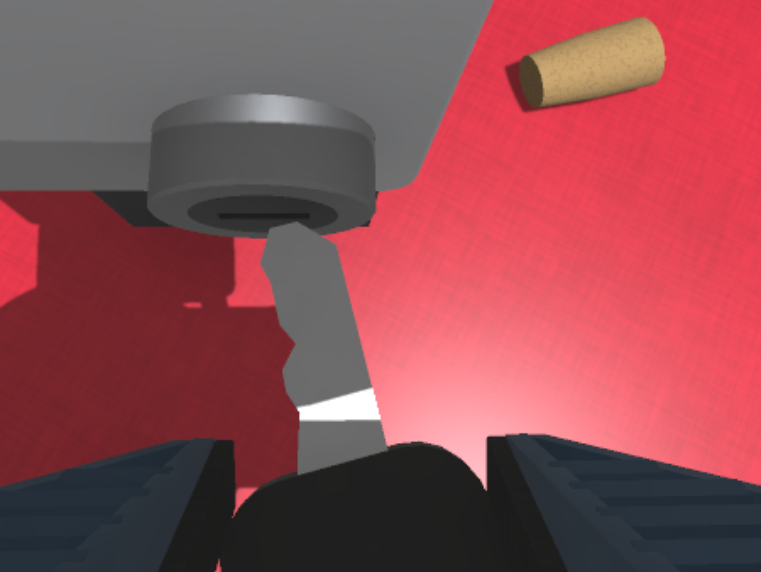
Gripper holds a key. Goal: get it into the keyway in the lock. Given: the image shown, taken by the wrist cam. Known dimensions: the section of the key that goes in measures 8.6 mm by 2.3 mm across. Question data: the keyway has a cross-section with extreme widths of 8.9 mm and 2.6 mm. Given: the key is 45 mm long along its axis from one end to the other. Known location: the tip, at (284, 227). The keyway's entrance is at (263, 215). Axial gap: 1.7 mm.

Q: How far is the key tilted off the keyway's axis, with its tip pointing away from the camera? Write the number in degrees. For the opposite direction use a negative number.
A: 0

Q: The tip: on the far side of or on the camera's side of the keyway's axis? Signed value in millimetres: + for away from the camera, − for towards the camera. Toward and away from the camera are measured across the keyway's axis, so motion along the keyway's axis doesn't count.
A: -2.5

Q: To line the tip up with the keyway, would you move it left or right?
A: left

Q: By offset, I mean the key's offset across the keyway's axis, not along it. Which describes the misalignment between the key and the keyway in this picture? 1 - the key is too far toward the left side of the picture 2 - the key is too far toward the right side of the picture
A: 2

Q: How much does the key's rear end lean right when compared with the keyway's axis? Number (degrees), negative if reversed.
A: +14

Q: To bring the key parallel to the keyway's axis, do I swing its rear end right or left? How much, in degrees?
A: 14 degrees left

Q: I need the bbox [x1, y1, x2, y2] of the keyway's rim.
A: [215, 212, 309, 218]

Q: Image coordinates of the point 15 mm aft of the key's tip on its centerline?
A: (322, 386)

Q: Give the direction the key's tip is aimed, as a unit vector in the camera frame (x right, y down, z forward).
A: [-0.25, -0.94, 0.22]

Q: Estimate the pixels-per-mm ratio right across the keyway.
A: 10.3

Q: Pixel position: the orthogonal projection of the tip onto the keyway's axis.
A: (263, 232)

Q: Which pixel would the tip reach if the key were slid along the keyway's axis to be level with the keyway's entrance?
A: (284, 209)

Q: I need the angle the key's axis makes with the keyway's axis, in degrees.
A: 14

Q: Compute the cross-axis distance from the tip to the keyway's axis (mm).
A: 3.2
